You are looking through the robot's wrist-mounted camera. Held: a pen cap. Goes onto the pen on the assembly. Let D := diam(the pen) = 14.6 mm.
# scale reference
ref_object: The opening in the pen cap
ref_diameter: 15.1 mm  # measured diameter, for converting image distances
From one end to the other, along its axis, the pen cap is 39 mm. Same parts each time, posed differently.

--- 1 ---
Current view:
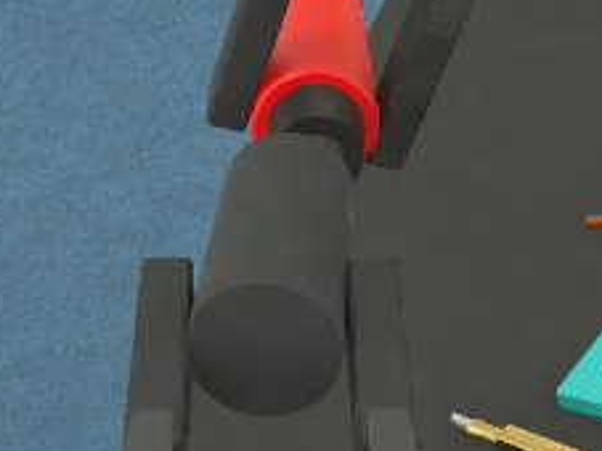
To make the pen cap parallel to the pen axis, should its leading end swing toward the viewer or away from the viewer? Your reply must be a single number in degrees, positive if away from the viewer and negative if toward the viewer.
-1.7
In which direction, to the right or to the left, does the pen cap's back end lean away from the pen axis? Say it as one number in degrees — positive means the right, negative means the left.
-4.8
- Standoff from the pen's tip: 3.1 mm

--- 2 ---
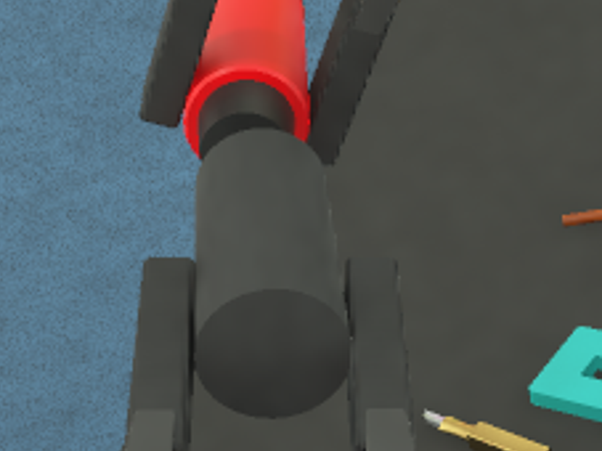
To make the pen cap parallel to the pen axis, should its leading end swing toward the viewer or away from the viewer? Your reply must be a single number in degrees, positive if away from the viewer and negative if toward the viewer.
0.2
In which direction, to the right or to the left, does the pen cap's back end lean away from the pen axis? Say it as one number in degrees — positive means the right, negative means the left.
2.3
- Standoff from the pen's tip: 5.4 mm

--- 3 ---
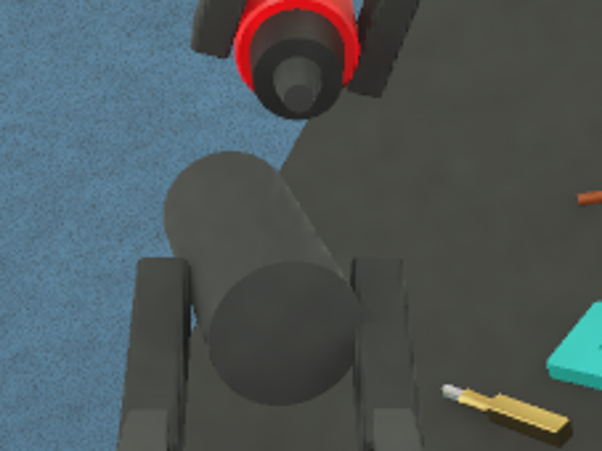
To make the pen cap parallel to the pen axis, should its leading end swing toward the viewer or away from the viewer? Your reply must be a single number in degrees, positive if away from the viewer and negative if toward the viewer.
-8.9
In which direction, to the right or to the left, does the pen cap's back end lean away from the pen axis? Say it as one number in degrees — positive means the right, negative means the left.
11.4
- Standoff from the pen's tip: 13.8 mm

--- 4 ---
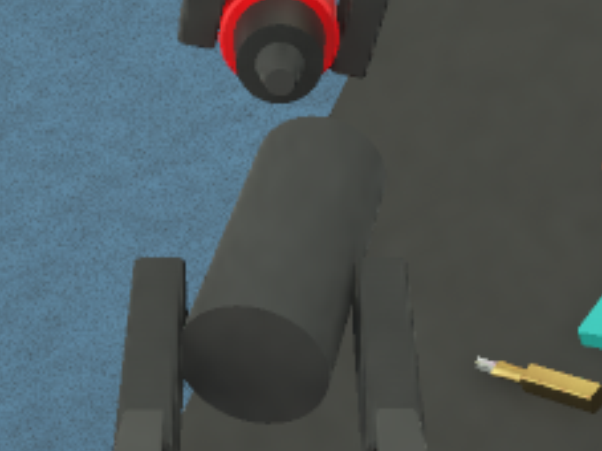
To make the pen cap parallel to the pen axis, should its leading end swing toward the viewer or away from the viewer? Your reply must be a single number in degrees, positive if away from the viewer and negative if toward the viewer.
6.5
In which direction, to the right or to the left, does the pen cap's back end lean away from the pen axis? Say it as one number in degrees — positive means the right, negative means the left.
-13.6
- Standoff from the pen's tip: 22.5 mm

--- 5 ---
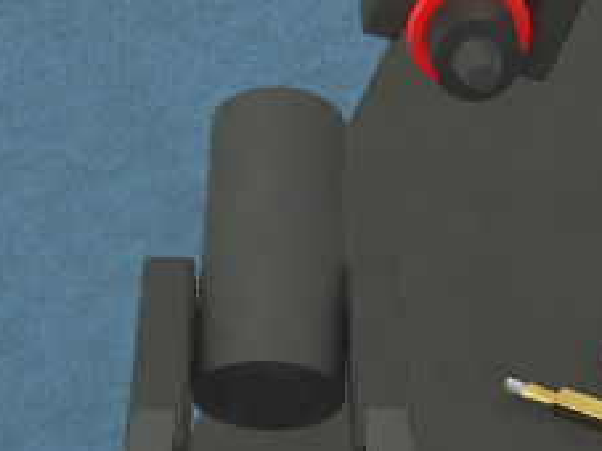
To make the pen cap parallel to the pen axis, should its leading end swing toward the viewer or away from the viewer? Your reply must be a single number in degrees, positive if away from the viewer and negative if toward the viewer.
25.9
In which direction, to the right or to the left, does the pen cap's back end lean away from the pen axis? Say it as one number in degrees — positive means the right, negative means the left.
-6.9
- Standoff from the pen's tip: 20.1 mm

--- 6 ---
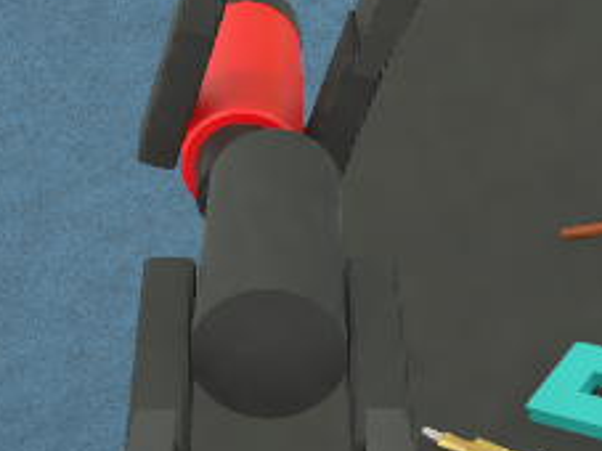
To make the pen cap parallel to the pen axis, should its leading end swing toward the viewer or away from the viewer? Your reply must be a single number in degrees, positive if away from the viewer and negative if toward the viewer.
0.3
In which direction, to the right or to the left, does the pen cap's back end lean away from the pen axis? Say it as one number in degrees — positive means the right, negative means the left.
-1.3
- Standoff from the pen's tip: 3.2 mm

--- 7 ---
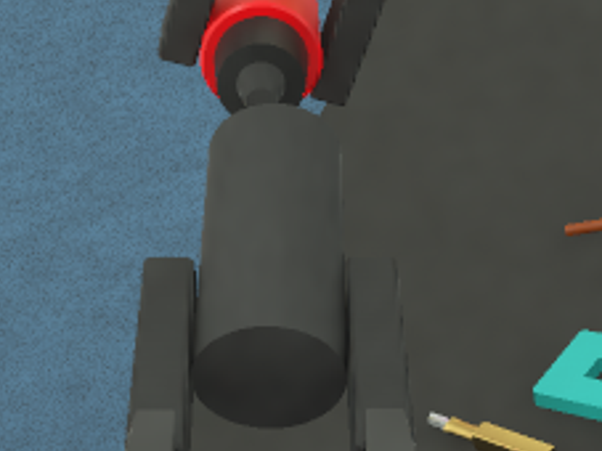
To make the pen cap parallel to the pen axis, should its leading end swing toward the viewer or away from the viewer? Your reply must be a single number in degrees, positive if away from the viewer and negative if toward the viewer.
15.3
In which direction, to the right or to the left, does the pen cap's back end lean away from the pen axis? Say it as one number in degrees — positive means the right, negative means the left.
-1.2
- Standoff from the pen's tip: 17.1 mm

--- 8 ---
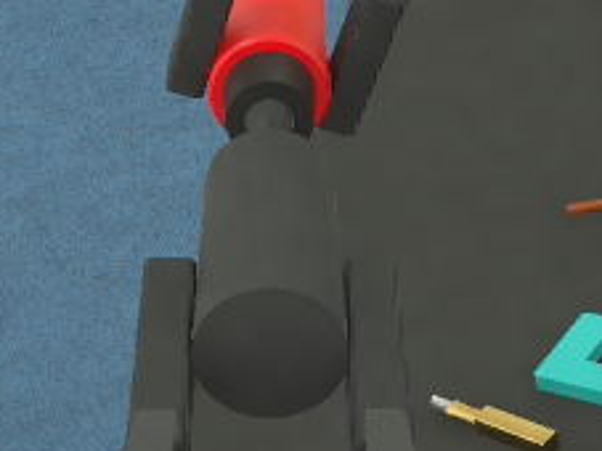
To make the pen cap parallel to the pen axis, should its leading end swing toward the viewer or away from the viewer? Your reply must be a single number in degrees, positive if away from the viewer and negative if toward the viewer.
0.0
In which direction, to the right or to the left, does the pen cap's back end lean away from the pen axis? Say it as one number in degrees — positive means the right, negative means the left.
0.0
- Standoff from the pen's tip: 13.3 mm
